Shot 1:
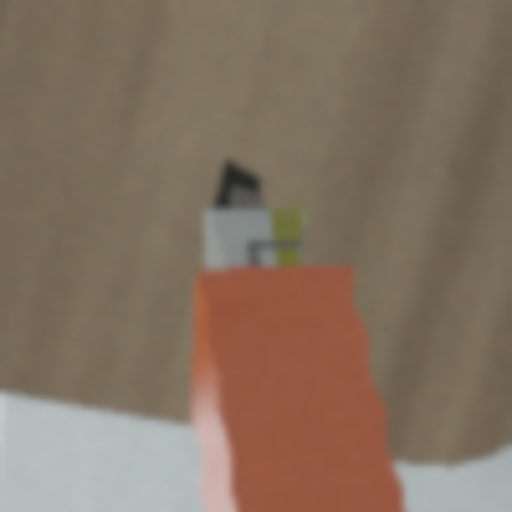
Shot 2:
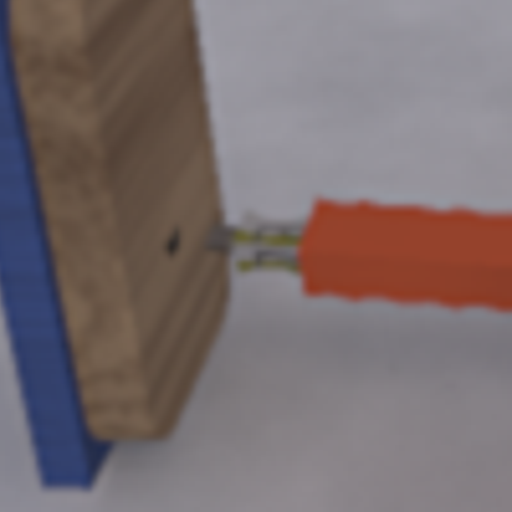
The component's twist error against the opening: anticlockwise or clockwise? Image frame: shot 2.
The twist error is anticlockwise.

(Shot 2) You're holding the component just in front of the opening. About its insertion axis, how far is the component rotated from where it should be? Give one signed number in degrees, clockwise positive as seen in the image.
-11°

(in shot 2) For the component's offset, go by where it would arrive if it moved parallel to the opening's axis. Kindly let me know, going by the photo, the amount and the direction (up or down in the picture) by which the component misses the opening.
Up, 0.9 mm

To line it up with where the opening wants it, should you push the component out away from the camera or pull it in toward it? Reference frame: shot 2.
Pull in

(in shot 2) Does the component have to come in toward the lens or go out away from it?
in

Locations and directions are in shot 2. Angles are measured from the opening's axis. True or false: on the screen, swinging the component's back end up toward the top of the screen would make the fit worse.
False
